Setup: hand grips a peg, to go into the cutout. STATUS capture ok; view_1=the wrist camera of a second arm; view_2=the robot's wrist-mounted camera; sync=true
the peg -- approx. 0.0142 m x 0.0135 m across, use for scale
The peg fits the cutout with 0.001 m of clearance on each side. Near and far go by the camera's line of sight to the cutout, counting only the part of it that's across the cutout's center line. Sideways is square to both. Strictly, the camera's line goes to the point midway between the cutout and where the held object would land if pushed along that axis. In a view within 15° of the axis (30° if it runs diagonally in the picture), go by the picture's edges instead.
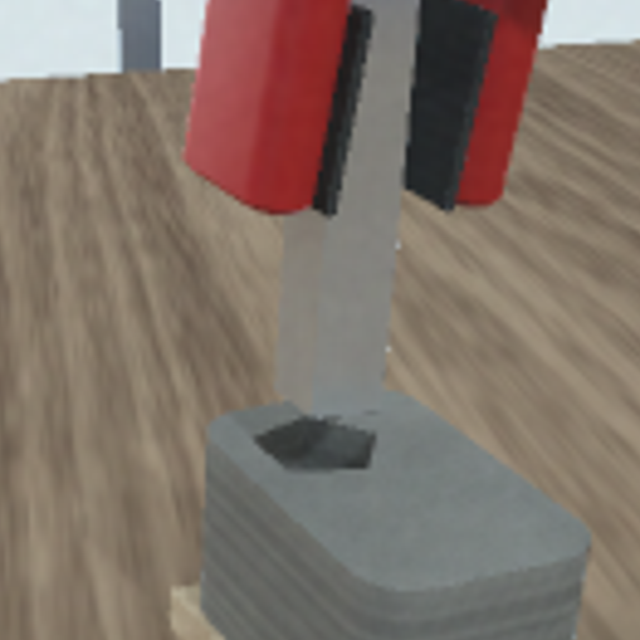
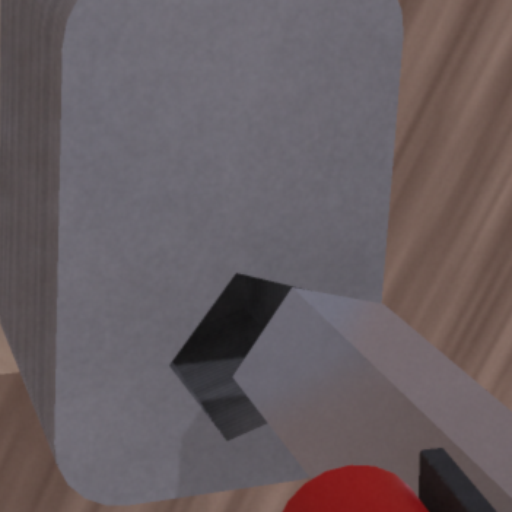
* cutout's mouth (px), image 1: (317, 445)
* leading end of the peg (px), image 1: (333, 396)
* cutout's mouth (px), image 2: (259, 355)
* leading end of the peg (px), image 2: (314, 361)
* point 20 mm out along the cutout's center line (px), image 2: (373, 489)
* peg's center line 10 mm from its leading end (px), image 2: (378, 428)
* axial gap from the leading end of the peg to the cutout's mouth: 8.9 mm
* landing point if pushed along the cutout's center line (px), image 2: (268, 312)
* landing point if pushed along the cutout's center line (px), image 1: (328, 459)
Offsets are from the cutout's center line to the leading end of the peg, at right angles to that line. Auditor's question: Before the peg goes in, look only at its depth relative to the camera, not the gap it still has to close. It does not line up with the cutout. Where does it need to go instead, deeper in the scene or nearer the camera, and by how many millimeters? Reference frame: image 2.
Deeper in the scene, 2.7 mm
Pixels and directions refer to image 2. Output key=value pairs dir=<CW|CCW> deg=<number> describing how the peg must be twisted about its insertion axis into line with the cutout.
dir=CW deg=3
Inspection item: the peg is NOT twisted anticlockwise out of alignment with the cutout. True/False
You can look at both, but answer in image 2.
False
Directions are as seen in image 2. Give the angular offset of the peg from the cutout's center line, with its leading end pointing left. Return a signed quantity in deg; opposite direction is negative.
0
